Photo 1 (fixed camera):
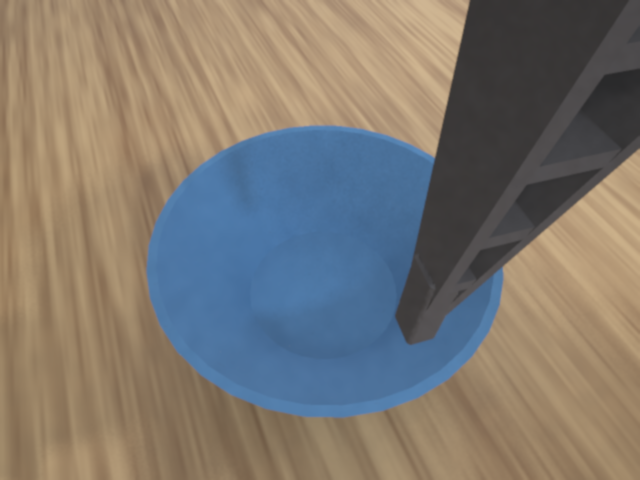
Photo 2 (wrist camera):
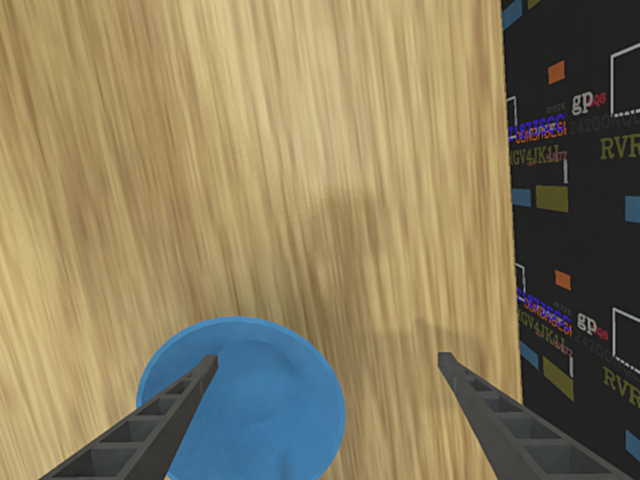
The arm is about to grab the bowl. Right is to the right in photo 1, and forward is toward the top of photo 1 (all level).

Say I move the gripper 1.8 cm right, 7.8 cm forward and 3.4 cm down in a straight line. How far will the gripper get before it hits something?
All the way
